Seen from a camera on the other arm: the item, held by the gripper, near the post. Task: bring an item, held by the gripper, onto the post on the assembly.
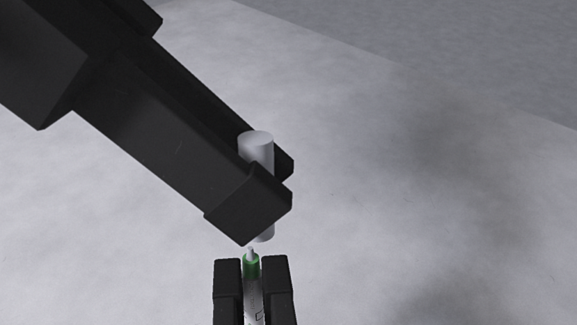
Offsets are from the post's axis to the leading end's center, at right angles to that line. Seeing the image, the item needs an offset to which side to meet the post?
The left
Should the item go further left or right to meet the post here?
left
